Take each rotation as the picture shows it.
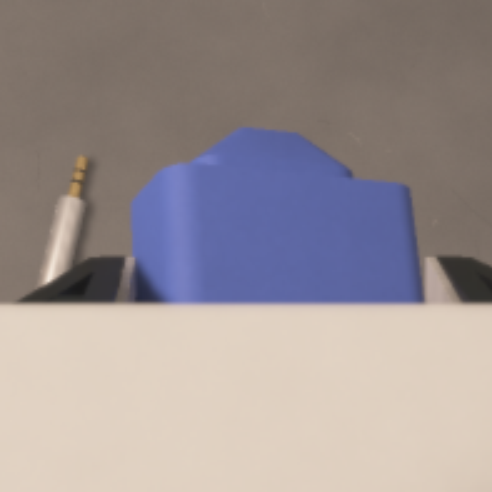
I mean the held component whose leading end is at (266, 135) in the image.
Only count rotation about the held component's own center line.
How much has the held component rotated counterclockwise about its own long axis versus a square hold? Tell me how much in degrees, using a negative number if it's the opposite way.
-22
